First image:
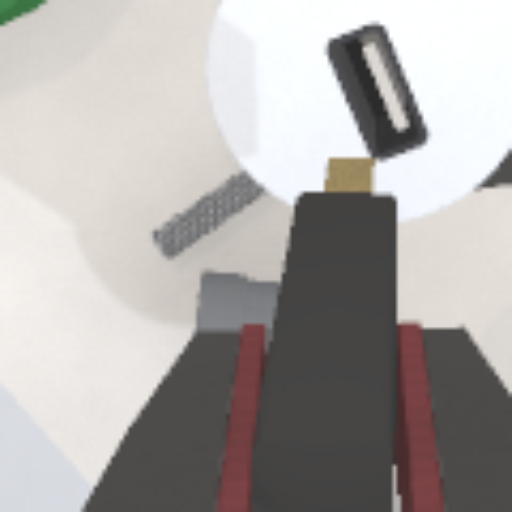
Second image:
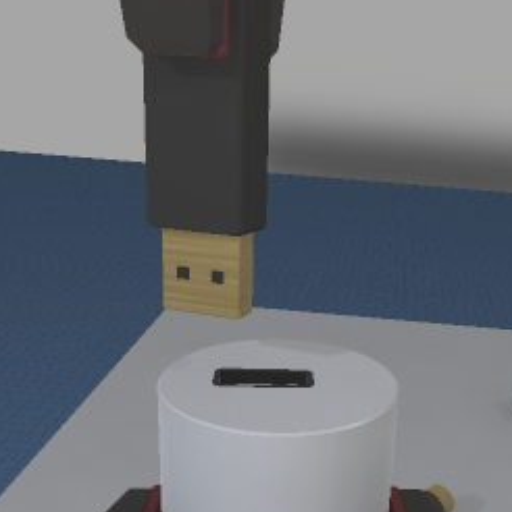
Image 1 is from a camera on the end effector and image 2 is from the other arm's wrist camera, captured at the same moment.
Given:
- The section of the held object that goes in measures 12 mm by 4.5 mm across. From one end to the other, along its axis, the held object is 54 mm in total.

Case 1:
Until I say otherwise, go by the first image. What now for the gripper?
Tilt the held object's back end 3° to the right, pivoting on its tip. Roll it 22° anticlockwise, as seen from its back end. Move the held object 3.4 mm to the right and 9.9 mm nearer to the camera. Then slide it straight in.
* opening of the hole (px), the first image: [377, 93]
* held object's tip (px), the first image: [350, 214]
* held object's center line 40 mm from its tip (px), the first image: [332, 425]
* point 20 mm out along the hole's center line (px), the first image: [383, 157]
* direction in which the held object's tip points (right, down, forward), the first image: [-0.04, -0.27, 0.96]
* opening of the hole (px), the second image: [263, 378]
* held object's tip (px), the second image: [208, 310]
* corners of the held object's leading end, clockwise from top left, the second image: [162, 308], [179, 302], [252, 312], [239, 320]
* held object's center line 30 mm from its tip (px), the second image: [207, 92]
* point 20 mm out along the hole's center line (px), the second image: [266, 238]
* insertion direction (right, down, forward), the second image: [-0.06, 0.94, 0.34]
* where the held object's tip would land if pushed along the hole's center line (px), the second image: [208, 359]
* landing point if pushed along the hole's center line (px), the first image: [350, 187]
